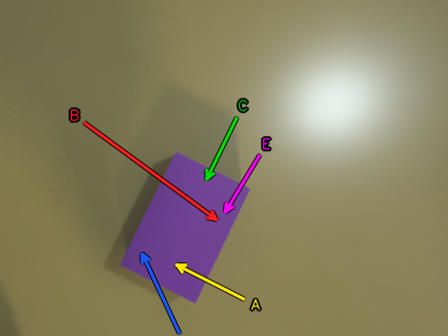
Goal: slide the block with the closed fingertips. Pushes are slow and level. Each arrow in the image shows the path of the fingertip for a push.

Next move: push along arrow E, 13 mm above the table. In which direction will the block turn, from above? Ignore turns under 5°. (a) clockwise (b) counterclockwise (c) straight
a
